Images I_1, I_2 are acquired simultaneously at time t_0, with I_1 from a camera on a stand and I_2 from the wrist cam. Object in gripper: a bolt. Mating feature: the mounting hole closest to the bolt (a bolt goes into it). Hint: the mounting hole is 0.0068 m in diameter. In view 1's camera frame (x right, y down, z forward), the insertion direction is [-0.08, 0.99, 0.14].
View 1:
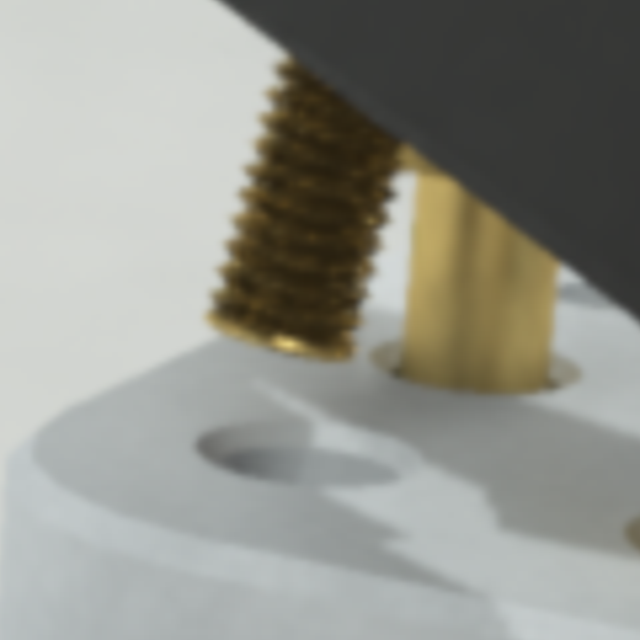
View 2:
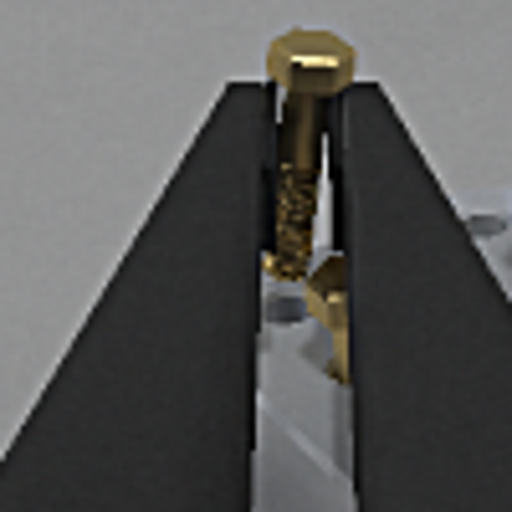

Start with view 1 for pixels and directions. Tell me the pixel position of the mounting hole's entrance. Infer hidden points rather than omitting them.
[309, 453]
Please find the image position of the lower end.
[277, 341]
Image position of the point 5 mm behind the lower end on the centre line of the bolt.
[313, 209]
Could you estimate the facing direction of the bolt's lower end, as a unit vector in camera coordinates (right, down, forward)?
[-0.26, 0.97, 0.01]
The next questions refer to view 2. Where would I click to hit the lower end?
[286, 270]
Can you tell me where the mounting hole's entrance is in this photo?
[288, 305]
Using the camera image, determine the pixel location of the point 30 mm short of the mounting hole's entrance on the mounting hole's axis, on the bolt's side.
[259, 91]
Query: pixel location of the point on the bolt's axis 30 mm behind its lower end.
[311, 56]
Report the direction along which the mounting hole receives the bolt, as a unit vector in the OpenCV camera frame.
[0.12, 0.94, 0.33]
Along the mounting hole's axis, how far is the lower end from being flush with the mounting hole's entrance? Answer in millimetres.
3.5 mm
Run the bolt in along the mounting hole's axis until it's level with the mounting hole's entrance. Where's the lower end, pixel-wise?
[289, 294]
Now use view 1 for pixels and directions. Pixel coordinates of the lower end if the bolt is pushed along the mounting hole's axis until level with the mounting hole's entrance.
[270, 433]
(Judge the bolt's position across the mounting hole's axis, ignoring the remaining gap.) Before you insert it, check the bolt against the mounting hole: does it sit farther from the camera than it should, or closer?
Farther
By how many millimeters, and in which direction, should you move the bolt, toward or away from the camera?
2.2 mm toward the camera
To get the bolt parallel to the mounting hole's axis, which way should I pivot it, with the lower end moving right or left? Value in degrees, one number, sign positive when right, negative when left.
11
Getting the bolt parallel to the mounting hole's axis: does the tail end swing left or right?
left
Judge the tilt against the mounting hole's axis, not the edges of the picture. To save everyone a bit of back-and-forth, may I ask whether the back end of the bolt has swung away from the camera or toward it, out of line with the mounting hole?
Away
